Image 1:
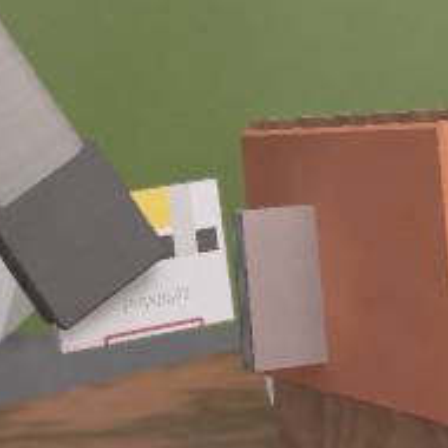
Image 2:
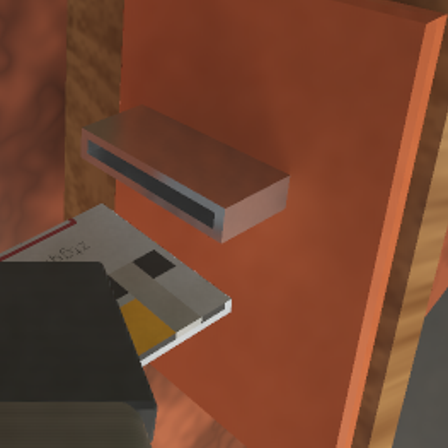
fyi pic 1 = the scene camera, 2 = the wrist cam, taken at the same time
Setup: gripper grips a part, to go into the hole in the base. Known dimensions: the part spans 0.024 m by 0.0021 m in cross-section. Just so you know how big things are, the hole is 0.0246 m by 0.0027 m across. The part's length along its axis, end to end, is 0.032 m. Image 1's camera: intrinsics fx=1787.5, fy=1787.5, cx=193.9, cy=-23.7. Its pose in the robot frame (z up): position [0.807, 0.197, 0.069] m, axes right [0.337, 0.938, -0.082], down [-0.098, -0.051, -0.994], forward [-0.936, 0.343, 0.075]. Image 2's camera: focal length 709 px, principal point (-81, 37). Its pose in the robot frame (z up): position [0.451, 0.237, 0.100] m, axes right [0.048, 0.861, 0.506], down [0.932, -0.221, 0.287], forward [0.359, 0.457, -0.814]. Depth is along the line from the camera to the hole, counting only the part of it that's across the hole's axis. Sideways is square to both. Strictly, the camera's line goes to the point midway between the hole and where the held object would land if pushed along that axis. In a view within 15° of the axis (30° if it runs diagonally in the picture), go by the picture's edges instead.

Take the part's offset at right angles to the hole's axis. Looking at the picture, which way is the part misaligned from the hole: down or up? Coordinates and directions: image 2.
Down

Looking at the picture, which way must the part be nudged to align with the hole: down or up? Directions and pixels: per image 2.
Up

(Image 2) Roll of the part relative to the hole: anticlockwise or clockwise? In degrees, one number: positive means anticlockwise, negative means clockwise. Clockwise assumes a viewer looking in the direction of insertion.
0

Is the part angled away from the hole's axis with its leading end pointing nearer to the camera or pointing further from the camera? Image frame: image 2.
Nearer

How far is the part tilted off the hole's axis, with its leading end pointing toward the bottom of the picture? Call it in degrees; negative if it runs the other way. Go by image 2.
-1

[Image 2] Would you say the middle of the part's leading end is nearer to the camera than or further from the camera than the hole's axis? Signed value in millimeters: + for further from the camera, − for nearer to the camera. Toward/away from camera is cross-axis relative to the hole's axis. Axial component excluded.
-1.7

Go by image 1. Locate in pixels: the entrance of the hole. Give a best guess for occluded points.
(242, 291)

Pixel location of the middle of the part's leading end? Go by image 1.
(223, 248)

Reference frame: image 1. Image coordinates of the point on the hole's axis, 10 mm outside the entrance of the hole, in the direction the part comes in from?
(189, 297)

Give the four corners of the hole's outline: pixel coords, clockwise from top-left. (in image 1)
(234, 220), (239, 221), (251, 362), (245, 361)

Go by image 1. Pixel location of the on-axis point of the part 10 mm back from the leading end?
(170, 257)

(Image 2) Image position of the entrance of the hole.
(144, 180)

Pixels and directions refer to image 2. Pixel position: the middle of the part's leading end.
(161, 251)

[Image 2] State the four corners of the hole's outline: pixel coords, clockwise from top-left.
(87, 139), (214, 212), (213, 229), (87, 153)

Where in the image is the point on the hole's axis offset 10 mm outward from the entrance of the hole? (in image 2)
(94, 202)

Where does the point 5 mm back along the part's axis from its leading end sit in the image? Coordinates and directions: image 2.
(133, 266)

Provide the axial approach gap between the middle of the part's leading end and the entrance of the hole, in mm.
5.1 mm

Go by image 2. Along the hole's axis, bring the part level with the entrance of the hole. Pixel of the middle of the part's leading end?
(186, 238)

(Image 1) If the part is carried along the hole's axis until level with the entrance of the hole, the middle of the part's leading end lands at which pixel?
(250, 245)
